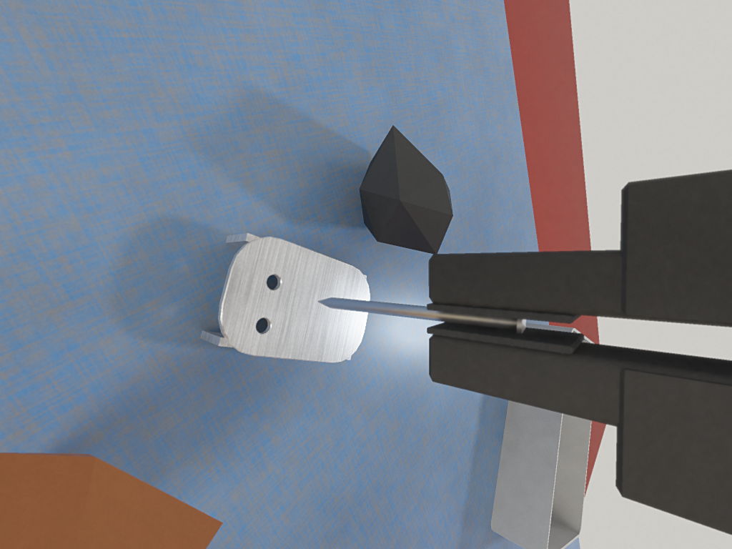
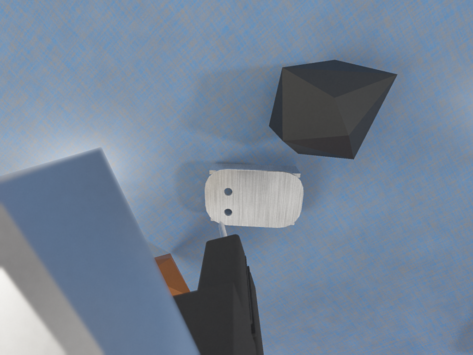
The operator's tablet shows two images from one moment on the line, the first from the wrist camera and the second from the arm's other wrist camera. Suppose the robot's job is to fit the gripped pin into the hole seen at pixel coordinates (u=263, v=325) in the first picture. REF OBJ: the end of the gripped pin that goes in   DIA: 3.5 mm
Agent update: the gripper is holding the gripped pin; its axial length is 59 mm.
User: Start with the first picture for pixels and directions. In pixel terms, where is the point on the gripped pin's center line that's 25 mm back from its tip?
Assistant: x=389, y=309

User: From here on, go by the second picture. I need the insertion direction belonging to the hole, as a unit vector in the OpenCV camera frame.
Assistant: [0.07, -0.34, 0.94]

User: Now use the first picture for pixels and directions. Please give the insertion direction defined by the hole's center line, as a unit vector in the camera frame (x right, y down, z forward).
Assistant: [-0.70, -0.02, 0.71]

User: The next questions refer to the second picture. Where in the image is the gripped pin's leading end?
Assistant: x=220, y=221

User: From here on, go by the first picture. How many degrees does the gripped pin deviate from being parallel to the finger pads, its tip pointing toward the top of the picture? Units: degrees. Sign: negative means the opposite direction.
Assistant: 2

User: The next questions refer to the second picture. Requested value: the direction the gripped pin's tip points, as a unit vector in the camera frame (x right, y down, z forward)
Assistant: [-0.18, -0.31, 0.94]

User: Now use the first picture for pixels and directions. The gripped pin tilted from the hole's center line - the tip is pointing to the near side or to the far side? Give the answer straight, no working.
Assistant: Near side

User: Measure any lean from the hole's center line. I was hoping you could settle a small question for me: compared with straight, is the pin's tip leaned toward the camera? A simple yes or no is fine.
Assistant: Yes

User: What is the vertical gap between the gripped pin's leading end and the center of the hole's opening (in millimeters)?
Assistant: 31.4

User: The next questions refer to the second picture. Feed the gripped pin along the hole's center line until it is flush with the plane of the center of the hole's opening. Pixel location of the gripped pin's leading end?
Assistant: x=226, y=198

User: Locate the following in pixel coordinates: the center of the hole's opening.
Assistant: x=228, y=212

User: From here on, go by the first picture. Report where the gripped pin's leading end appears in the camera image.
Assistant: x=318, y=301

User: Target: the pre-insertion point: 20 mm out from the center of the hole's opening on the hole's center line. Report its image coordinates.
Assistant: x=293, y=333

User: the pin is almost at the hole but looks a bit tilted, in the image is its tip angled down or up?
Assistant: its tip is angled down.

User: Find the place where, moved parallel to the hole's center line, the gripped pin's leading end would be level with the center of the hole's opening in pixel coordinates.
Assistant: x=267, y=295

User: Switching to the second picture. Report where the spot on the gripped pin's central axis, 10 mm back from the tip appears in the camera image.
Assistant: x=222, y=229

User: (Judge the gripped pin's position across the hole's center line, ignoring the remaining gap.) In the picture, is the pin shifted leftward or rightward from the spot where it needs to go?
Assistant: It's shifted leftward.

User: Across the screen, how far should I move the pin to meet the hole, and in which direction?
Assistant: 3.7 mm to the right

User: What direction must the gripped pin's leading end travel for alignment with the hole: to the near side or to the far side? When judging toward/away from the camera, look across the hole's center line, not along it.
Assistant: Far side

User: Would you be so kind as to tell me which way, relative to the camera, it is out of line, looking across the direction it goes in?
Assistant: Toward the camera
